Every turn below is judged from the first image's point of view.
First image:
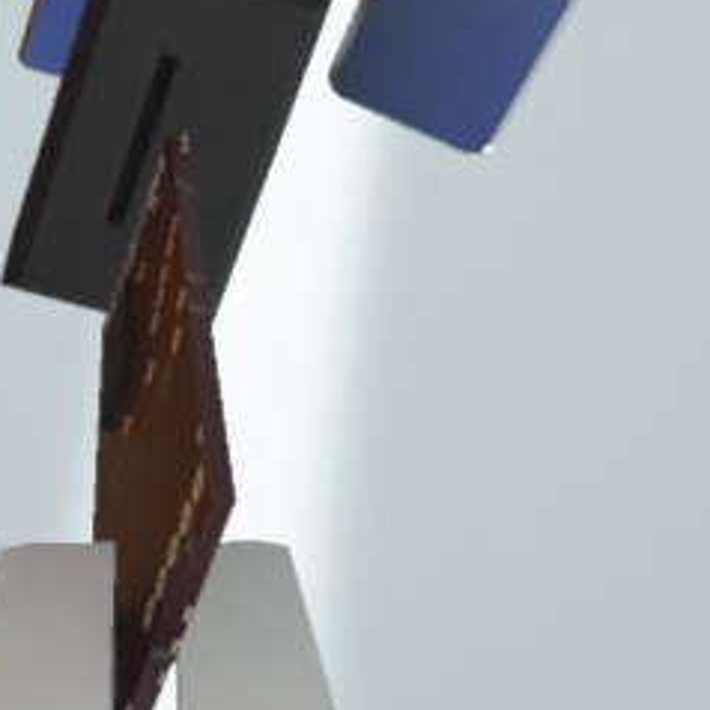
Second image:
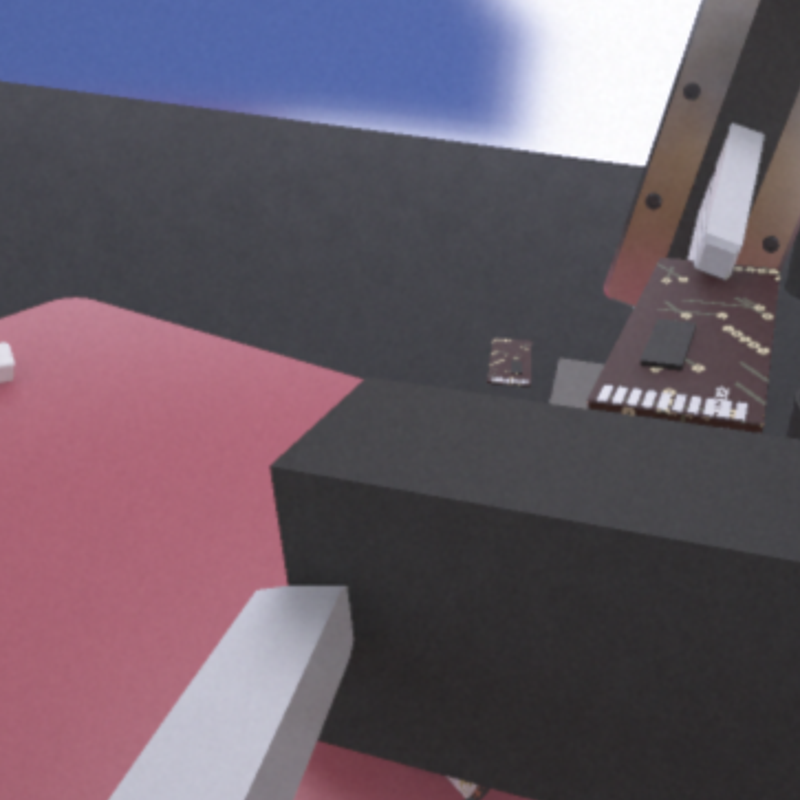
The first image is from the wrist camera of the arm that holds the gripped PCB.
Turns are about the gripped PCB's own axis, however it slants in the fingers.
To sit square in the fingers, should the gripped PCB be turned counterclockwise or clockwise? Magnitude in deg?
counterclockwise, 18°

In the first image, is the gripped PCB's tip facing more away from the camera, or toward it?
away

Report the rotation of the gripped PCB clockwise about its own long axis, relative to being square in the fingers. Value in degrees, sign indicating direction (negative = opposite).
18
